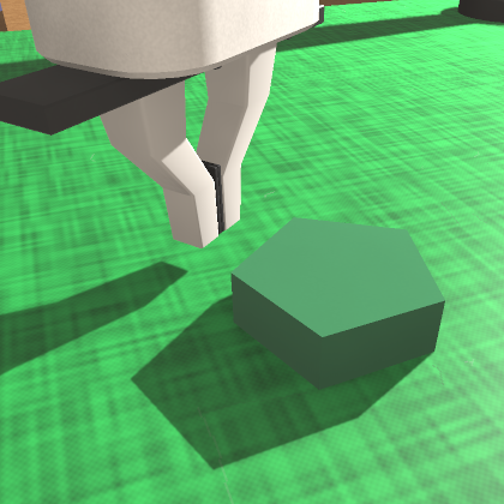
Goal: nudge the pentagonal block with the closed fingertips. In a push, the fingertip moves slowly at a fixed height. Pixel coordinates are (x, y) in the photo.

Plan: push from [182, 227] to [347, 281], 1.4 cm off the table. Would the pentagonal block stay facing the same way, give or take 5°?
Yes.
